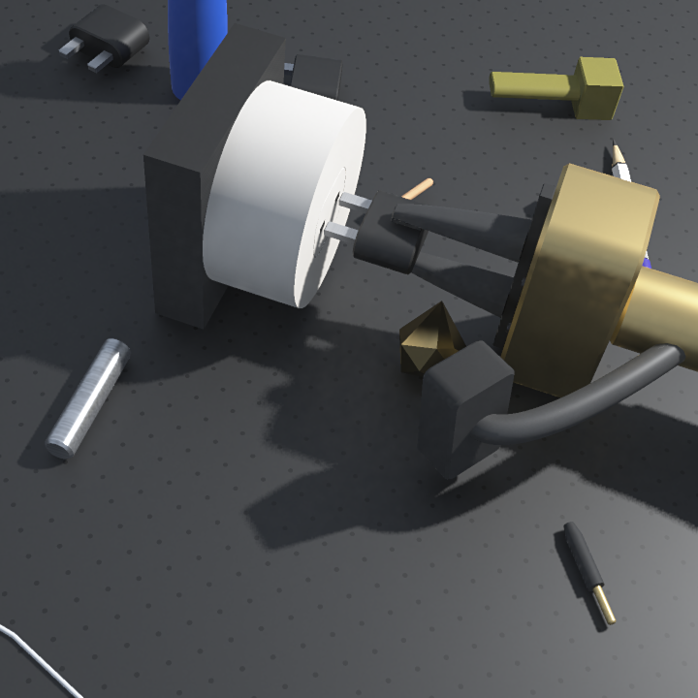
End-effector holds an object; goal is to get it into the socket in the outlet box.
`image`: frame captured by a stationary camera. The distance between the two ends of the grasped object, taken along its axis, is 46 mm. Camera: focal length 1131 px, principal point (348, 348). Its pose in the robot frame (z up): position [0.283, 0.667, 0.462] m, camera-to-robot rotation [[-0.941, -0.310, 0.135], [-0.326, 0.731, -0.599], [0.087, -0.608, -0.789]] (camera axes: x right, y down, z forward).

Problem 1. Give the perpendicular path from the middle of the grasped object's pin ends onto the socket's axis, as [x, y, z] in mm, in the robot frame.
[0.0, 0.0, -0.4]
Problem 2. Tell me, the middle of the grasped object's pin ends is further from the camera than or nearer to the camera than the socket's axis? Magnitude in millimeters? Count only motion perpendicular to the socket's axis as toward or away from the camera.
Unclear from this view: somewhere between 10 mm nearer and 2 mm further. I'd look again from closer, or from another side.
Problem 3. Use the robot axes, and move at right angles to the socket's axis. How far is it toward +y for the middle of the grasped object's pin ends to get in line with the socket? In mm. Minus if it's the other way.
0
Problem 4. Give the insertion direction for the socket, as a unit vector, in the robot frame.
[1.00, 0.00, 0.00]
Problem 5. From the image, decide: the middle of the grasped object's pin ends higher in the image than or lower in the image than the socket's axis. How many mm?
0 mm
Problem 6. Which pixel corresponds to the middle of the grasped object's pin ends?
(333, 212)
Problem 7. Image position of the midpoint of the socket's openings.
(329, 212)
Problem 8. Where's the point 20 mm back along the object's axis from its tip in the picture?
(371, 224)
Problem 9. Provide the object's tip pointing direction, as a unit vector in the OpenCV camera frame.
[-0.94, -0.31, 0.13]
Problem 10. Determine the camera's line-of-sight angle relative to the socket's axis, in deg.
79
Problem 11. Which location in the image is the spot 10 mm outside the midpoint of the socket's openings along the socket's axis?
(348, 218)
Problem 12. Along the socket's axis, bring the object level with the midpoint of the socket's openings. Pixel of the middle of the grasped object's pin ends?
(329, 211)
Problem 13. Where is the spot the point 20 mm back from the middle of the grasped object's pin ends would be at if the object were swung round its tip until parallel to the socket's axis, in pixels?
(371, 224)
